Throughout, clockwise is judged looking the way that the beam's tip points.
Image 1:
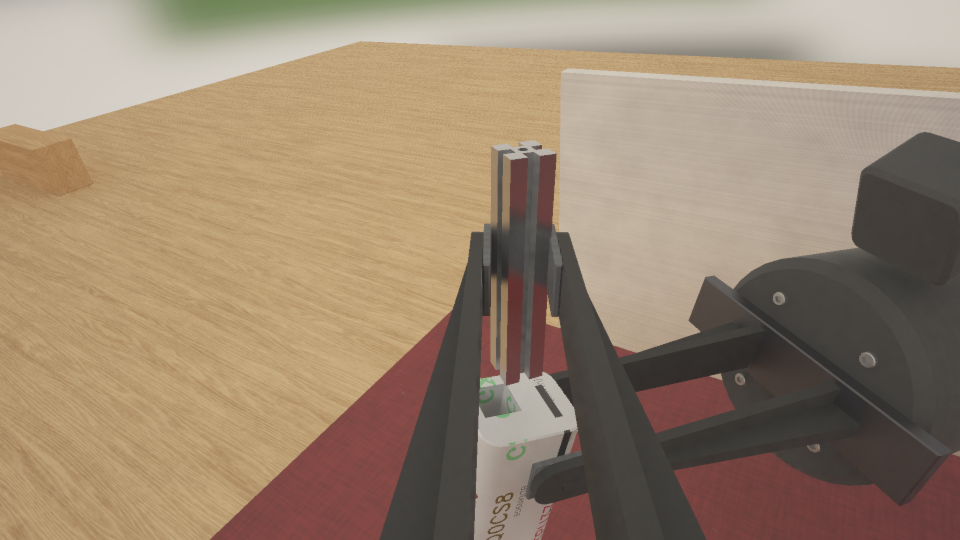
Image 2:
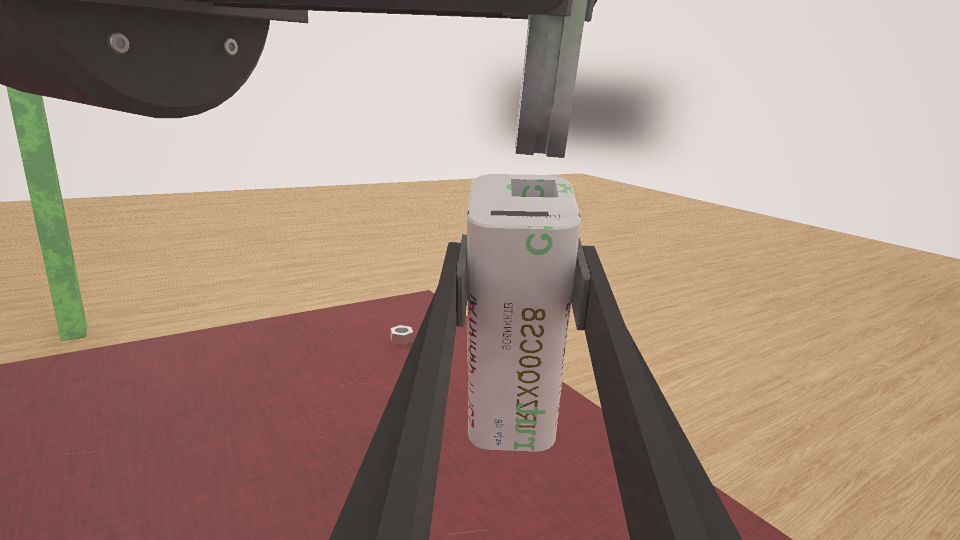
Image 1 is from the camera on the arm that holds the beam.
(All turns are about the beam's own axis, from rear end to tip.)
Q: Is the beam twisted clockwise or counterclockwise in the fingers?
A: Counterclockwise
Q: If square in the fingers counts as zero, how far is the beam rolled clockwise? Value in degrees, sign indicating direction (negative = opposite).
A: -23
